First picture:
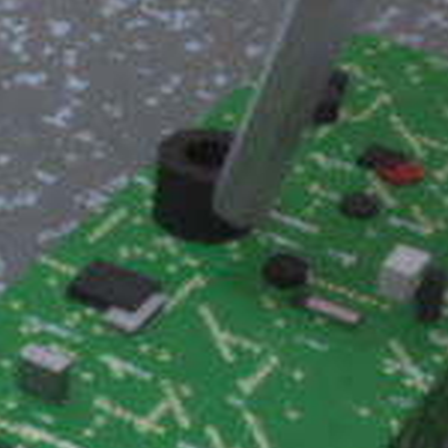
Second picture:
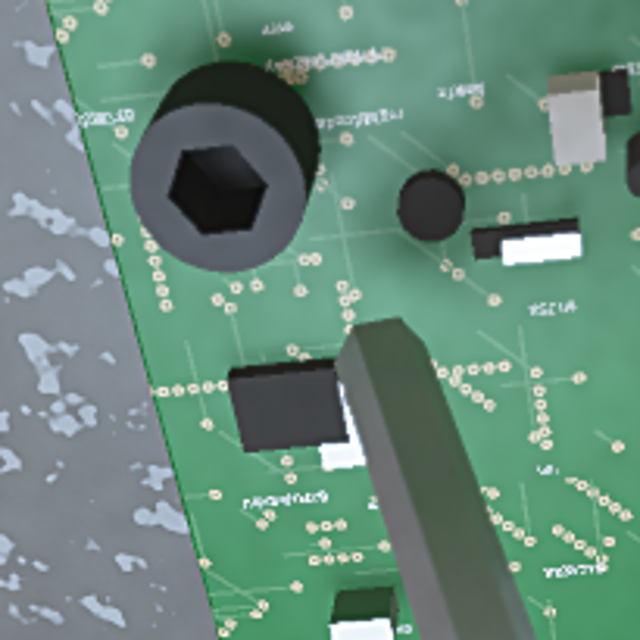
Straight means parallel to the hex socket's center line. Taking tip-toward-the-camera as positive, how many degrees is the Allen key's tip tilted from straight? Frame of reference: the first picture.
-16 degrees

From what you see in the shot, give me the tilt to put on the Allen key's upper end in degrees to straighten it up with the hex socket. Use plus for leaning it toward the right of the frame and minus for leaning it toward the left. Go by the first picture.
-9°

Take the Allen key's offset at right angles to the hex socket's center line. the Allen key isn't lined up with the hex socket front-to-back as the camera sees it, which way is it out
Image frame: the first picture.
forward, toward the camera

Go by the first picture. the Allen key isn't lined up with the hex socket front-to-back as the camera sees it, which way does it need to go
back, away from the camera

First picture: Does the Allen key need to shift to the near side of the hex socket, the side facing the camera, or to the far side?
far

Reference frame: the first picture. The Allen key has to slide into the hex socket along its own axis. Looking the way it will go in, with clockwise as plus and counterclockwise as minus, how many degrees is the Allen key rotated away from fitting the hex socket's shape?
+3°

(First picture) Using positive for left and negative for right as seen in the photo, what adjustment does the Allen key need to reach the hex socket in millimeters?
+5 mm
